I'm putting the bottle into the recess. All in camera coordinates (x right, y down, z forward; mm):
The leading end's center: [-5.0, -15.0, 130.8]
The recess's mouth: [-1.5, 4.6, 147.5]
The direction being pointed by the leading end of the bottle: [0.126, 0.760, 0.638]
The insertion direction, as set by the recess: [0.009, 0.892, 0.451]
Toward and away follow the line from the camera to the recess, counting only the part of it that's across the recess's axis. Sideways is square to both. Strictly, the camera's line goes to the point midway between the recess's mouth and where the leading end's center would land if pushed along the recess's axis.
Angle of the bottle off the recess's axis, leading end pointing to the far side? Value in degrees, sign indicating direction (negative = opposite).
13
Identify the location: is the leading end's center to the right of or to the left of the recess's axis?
left
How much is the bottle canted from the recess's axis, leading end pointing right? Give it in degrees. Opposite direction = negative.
7
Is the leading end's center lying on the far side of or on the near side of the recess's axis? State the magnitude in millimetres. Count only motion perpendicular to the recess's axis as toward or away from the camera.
near side, 6.0 mm
